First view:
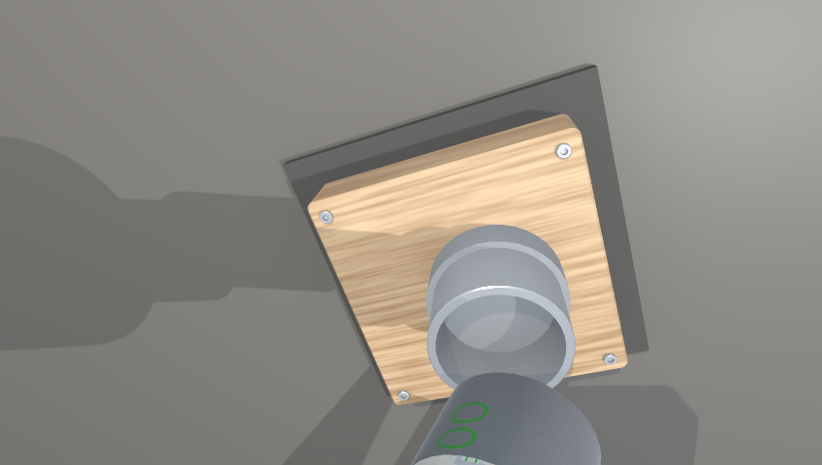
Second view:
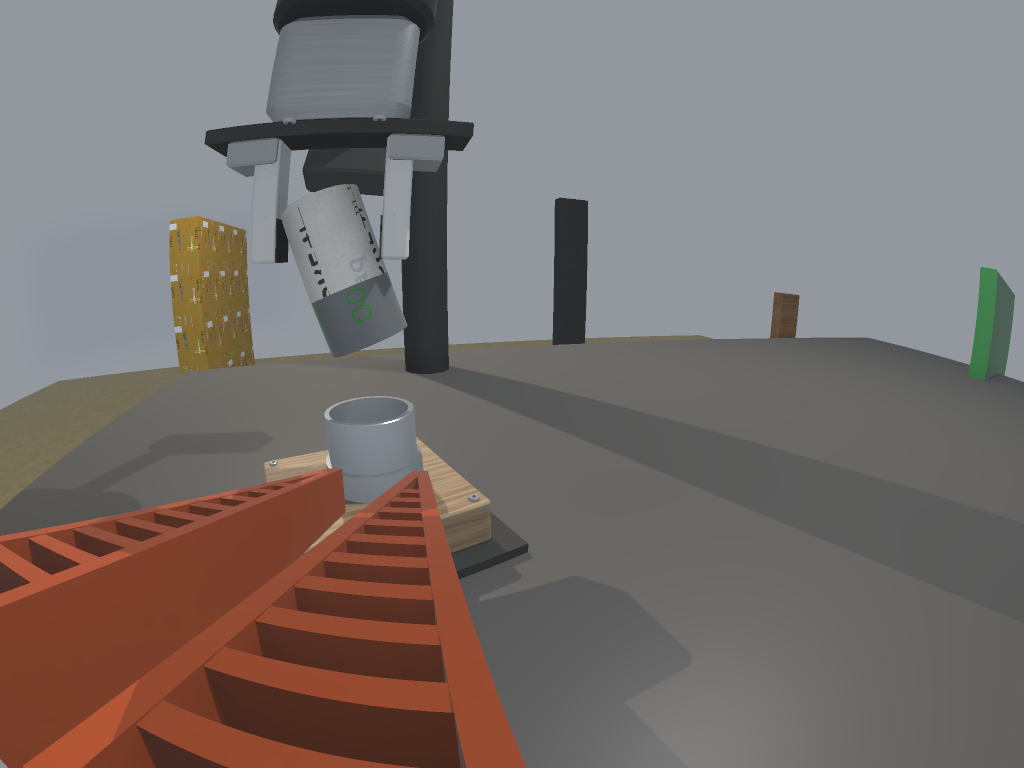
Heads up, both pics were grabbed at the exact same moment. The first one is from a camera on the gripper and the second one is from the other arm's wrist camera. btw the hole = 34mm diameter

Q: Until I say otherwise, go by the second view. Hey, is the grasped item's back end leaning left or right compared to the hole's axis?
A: Left
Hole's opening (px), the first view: (499, 349)
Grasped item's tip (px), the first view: (518, 436)
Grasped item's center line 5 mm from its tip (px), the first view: (512, 454)
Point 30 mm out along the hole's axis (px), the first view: (505, 440)
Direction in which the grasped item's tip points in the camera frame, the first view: [0.43, -0.37, 0.82]
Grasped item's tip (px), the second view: (370, 341)
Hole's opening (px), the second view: (368, 409)
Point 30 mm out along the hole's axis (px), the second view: (362, 338)
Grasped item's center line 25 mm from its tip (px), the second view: (347, 283)
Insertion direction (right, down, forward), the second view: [-0.01, 0.96, 0.27]
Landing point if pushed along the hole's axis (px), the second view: (375, 408)
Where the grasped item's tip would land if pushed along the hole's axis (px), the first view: (510, 350)
